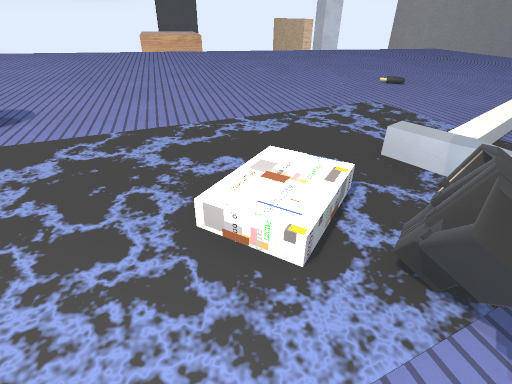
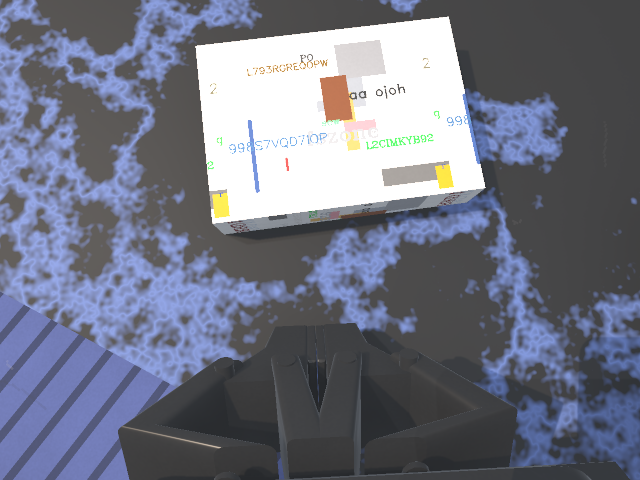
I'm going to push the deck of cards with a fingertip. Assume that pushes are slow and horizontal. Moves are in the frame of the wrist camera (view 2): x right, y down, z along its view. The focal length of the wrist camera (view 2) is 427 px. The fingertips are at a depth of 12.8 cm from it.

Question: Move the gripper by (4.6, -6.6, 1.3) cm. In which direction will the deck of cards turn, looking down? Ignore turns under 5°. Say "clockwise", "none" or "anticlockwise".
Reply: anticlockwise

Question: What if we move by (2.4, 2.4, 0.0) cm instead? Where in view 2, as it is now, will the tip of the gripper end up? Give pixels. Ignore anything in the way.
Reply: (398, 438)
